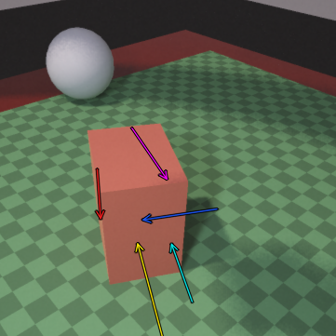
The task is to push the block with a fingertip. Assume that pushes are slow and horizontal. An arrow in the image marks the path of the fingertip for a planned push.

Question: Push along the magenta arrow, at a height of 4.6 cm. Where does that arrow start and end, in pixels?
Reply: From [131, 127] to [166, 179]

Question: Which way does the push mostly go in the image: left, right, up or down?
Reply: down

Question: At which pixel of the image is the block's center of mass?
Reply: [135, 203]

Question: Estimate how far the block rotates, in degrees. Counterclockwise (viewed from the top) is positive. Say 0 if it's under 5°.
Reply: -34
